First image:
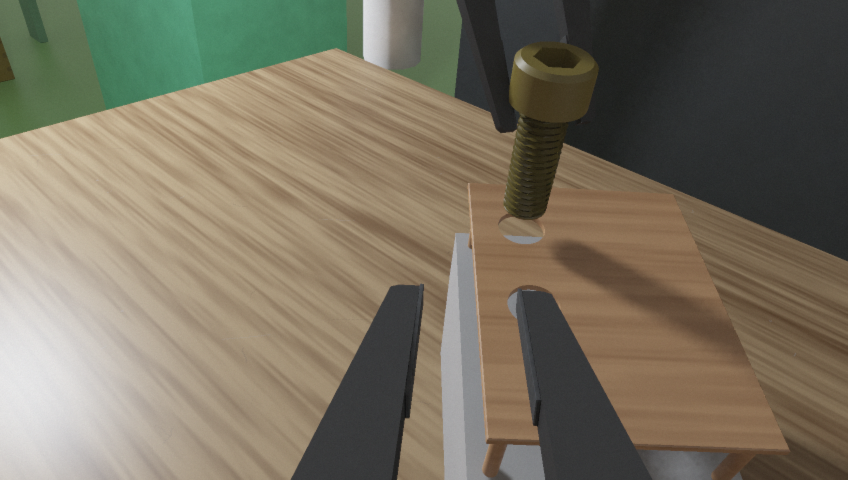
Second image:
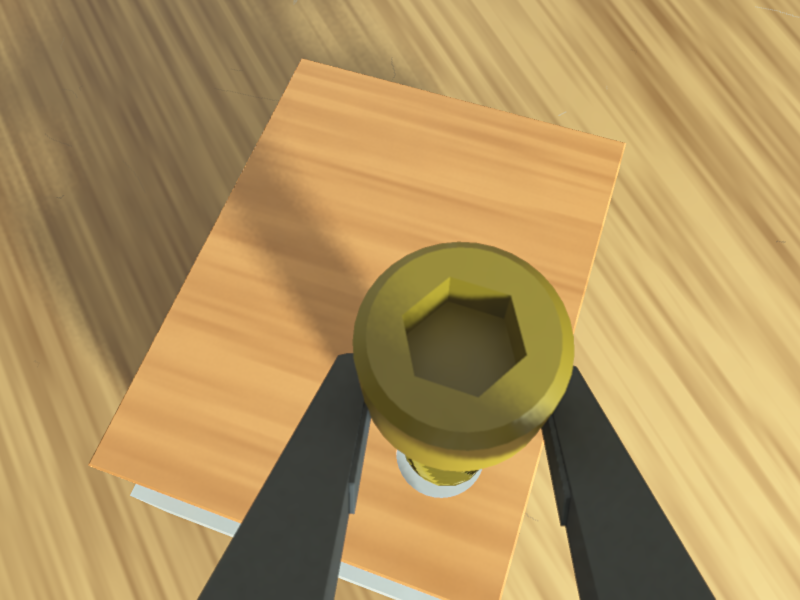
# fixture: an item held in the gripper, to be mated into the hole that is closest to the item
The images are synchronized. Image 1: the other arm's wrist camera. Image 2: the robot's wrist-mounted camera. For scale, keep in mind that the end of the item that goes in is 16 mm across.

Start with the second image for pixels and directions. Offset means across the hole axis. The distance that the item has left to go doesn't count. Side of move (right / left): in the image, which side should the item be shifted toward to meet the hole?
Left
